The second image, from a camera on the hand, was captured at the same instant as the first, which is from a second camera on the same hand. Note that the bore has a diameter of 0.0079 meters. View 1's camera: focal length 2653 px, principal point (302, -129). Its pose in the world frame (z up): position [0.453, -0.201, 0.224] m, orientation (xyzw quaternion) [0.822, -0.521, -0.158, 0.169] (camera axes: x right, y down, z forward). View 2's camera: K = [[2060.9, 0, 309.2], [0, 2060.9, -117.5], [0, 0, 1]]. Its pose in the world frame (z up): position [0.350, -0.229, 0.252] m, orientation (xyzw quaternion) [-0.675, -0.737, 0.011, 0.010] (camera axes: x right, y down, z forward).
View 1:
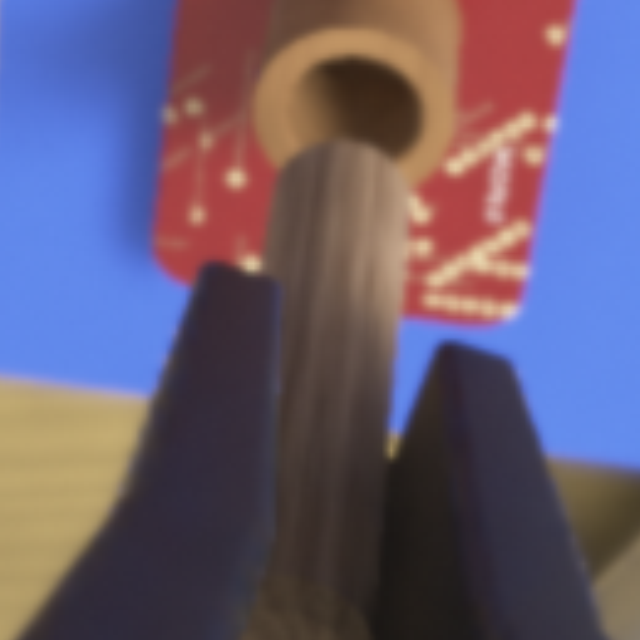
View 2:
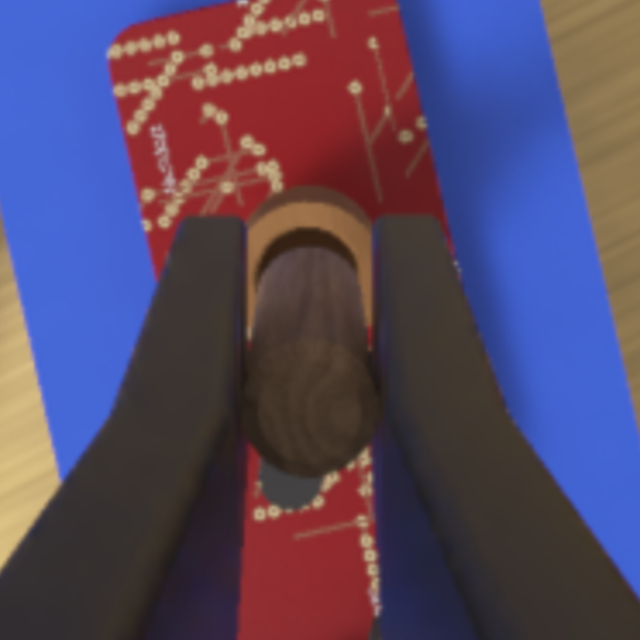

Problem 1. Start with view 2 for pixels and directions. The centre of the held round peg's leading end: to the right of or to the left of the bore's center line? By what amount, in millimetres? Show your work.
Tip at (309, 297), bore at (308, 278)
Gap along the axis ≈ 7.9 mm
Pushed straight in, it lands at (309, 280)
Its miss has a component of 1.3 px to the right
Scale that way ≈ 13.07 px/mm
Offset = 1.3 / 13.07 = 0.1 mm
=> Right, 0.1 mm

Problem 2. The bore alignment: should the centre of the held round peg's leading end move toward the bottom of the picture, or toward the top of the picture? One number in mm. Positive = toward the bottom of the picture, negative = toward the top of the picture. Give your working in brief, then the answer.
Tip at (309, 297), bore at (308, 278)
Gap along the axis ≈ 7.9 mm
Pushed straight in, it lands at (309, 280)
Its miss has a component of 1.1 px toward the bottom of the picture
Scale that way ≈ 13.15 px/mm
Offset = 1.1 / 13.15 = 0.1 mm
=> -0.1
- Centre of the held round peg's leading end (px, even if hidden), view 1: (342, 189)
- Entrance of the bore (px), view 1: (353, 116)
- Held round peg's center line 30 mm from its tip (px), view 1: (296, 553)
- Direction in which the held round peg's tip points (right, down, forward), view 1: [0.08, -0.44, 0.89]
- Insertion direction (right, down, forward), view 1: [0.08, -0.44, 0.89]
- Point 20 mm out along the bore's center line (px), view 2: (308, 327)
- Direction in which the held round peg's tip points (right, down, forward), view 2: [0.00, 0.03, 1.00]
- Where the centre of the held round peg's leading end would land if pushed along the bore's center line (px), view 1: (352, 114)

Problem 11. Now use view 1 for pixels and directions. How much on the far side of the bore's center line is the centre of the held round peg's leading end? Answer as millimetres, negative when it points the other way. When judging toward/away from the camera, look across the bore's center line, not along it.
-0.1

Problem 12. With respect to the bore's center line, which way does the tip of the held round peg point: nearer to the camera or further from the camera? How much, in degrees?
0 degrees
